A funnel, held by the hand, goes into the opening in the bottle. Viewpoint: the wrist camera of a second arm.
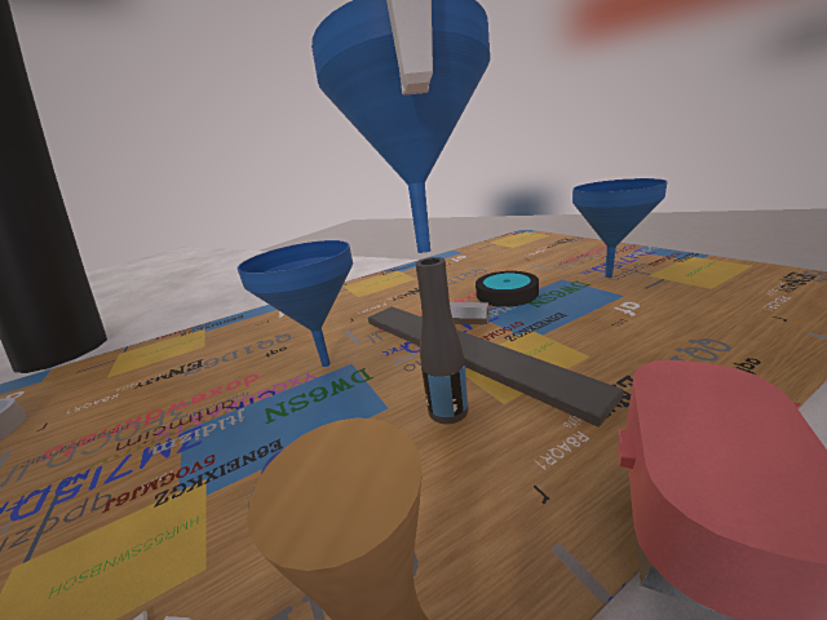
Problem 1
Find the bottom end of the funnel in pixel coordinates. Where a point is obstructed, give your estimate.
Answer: (424, 252)

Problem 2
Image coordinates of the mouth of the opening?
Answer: (430, 261)

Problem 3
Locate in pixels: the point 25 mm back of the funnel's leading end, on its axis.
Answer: (416, 184)

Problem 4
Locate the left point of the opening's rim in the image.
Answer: (420, 262)

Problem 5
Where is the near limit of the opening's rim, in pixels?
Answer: (430, 264)

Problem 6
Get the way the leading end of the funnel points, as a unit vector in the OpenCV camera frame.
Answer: [0.12, 0.96, 0.24]

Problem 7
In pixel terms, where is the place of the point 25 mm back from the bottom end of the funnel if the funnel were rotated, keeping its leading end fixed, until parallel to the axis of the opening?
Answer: (415, 184)

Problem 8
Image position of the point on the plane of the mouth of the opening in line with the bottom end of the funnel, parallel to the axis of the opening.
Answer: (425, 260)

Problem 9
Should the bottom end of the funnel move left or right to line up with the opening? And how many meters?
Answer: 0.0018 m right

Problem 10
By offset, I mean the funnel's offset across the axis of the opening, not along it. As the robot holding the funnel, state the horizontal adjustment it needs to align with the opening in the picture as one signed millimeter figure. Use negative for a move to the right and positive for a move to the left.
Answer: -1.8 mm

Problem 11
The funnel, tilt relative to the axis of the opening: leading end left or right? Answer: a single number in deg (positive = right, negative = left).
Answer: 0

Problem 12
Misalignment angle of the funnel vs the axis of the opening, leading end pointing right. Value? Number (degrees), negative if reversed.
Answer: 0

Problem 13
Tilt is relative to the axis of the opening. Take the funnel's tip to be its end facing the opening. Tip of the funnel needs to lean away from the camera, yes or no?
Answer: Yes

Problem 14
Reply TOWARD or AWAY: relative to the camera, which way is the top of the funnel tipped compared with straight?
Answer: AWAY

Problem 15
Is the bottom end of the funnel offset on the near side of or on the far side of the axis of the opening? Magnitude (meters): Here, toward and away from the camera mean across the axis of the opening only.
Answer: 0.0021 m to the far side

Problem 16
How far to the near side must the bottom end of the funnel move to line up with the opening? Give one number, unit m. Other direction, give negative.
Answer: 0.0021
